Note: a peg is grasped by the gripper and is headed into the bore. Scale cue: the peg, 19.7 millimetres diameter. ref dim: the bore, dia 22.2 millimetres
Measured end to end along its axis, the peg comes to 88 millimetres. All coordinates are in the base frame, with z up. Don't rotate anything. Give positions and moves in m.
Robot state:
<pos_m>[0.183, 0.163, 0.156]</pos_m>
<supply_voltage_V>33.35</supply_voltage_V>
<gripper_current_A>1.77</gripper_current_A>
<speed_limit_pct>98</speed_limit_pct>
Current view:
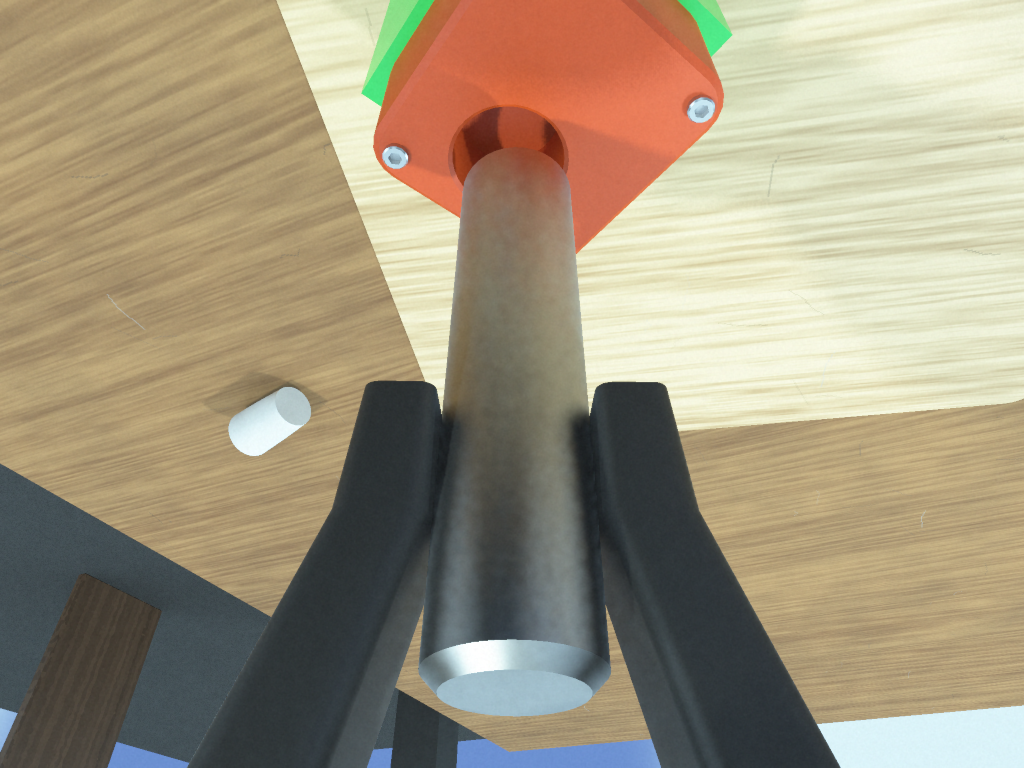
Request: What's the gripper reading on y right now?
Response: 0.163 m
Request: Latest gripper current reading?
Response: 1.77 A
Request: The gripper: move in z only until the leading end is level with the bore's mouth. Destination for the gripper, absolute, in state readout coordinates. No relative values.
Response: [0.183, 0.163, 0.144]
